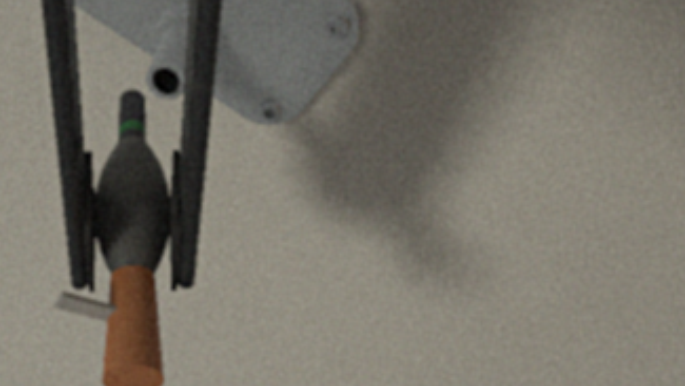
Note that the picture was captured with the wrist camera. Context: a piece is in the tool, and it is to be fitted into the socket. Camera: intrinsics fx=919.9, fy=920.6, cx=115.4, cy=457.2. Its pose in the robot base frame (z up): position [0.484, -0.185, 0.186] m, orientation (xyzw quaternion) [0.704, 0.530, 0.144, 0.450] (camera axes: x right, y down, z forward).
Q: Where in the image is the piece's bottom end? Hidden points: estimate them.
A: [132, 98]
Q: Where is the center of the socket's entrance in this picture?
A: [165, 81]
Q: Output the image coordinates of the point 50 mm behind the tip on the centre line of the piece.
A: [133, 318]
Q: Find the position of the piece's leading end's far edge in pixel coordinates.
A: [128, 107]
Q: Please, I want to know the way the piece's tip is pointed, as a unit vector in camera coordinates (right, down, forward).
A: [0.00, -0.91, 0.42]
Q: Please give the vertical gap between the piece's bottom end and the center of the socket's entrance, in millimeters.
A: 12 mm
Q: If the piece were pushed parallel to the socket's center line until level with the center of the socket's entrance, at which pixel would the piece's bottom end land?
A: [148, 63]
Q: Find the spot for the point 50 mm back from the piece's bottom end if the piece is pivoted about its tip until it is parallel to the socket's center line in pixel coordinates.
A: [50, 275]
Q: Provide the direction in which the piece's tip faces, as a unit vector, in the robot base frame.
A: [-0.27, -0.17, -0.95]
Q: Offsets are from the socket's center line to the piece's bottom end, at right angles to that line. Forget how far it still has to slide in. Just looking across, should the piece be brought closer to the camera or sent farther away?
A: farther away
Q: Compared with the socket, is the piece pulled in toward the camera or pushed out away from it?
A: Pulled in
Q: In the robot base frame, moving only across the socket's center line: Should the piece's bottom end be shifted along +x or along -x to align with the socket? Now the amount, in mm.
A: +x, 4 mm
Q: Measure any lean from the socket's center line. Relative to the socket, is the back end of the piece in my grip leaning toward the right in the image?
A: Yes
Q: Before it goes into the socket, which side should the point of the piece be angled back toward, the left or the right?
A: It should be angled back toward the right.
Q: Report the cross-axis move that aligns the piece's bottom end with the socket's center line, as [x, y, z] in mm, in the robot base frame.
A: [4.4, 2.1, 0.0]
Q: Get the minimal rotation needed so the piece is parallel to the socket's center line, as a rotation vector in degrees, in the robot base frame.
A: [10, -16, 0]
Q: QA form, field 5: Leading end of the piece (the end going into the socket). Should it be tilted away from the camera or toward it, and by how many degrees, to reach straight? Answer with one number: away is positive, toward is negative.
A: 5°
